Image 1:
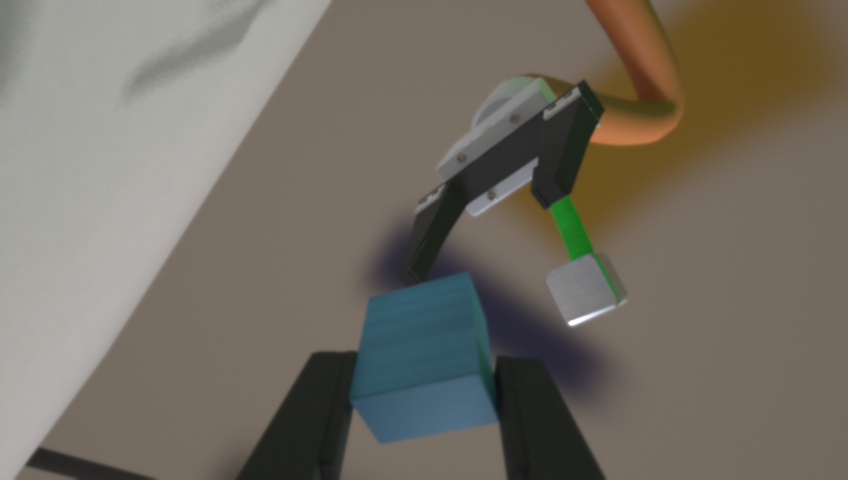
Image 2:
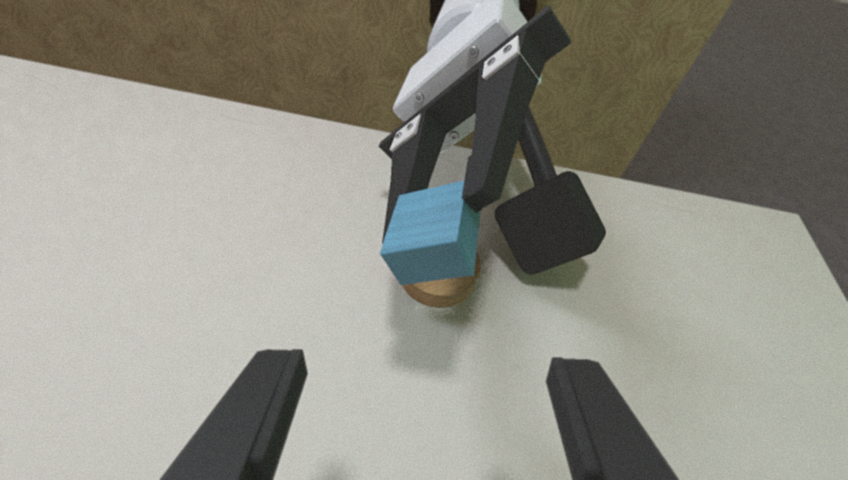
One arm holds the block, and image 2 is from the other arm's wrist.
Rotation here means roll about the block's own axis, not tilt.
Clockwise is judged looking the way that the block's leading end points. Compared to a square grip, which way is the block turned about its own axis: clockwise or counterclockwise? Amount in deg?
20.2 deg counterclockwise
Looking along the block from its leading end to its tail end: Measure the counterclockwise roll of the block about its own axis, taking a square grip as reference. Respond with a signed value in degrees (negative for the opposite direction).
-20.2
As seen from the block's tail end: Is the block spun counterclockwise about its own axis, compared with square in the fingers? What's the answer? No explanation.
Yes
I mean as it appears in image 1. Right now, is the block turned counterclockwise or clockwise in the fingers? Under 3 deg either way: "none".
Counterclockwise
